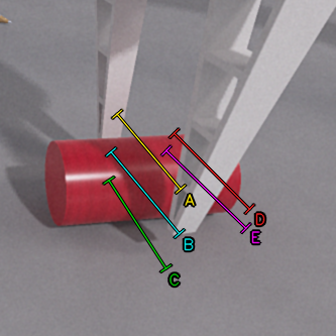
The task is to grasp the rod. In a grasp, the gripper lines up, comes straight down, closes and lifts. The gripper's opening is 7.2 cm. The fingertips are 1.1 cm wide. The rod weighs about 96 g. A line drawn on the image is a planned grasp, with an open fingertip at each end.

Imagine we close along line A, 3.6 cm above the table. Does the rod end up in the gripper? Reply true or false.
false
